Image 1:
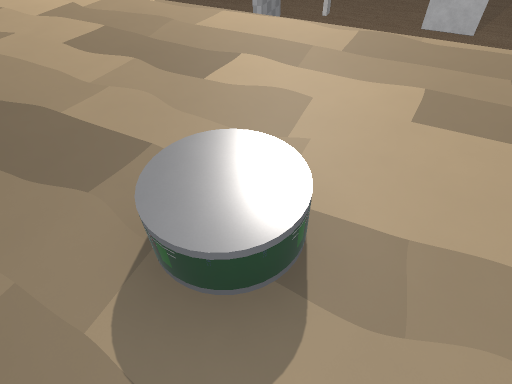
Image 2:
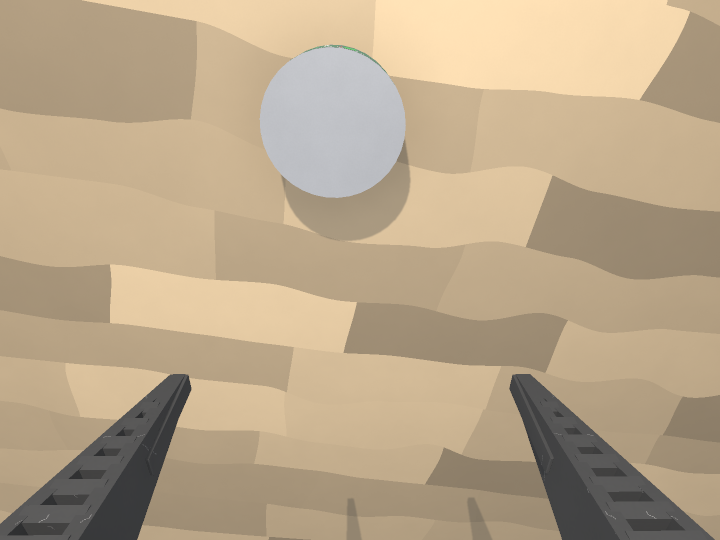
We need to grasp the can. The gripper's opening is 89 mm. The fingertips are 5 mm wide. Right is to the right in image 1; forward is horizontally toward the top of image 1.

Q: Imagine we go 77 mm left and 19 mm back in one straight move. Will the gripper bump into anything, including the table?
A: No
